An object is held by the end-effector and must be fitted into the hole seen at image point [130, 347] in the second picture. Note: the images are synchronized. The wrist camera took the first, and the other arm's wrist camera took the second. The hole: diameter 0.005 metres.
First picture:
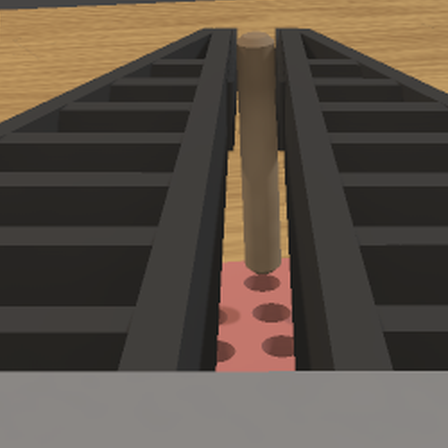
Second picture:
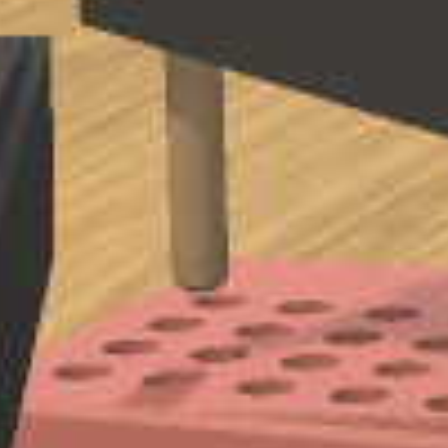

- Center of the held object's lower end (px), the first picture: [263, 268]
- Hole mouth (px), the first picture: [262, 282]
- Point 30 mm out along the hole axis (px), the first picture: [262, 69]
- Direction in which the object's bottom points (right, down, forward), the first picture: [0.03, 0.96, 0.27]
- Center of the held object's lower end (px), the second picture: [200, 287]
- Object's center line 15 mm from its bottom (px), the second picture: [194, 107]
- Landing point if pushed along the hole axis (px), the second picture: [203, 356]
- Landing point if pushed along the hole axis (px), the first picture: [263, 309]
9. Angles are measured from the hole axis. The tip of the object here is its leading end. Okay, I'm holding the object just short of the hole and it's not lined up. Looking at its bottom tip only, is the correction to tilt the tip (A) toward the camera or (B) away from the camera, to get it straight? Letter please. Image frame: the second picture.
A
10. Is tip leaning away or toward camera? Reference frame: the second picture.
away
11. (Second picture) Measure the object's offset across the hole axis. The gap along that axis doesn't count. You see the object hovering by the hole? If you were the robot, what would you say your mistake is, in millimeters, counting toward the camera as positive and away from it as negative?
+4.2 mm
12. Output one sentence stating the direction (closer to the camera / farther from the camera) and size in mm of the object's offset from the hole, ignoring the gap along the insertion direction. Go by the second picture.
The object is 4.2 mm closer to the camera.
